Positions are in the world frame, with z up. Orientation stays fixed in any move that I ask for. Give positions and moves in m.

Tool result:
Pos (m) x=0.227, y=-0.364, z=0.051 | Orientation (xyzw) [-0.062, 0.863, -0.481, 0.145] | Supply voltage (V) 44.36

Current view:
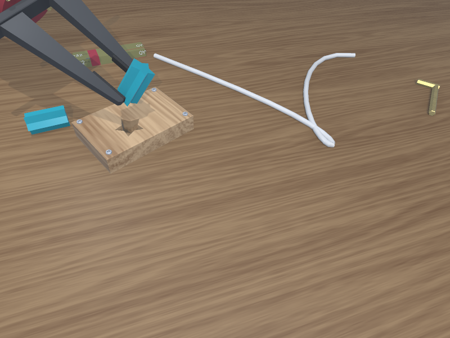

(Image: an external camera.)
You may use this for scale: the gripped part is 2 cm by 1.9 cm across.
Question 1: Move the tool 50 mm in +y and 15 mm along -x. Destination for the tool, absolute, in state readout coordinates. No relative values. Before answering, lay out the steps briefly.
Now at x=0.227, y=-0.364, z=0.051
Move by x=-0.015, y=0.050, z=0.000
x: 0.227 - 0.015 = 0.212
y: -0.364 + 0.050 = -0.314
z: 0.051 + 0.000 = 0.051
So: x=0.212, y=-0.314, z=0.051
